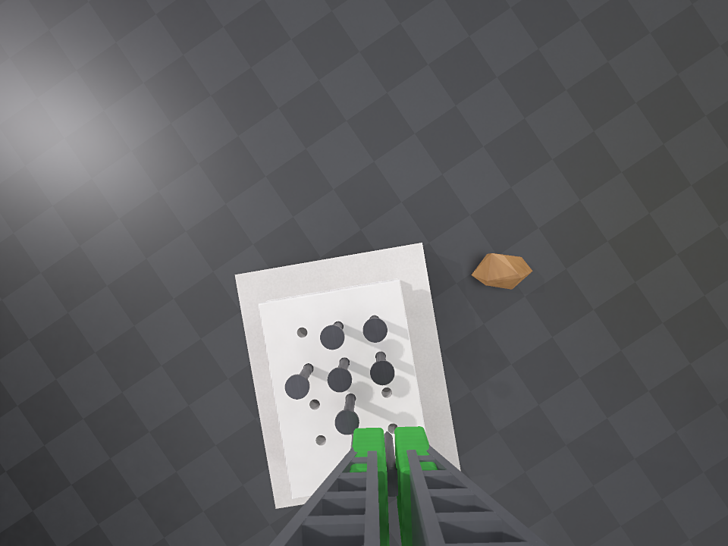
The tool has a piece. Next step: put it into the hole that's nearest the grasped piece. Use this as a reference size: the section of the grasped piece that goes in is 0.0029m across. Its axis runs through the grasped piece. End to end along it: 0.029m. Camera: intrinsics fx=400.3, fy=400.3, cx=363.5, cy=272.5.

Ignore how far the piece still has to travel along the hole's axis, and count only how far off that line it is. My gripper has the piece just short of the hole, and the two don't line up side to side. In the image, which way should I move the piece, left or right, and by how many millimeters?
Right, 2 mm
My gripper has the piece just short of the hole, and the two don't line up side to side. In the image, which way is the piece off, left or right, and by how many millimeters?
Left, 2 mm
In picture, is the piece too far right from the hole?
No
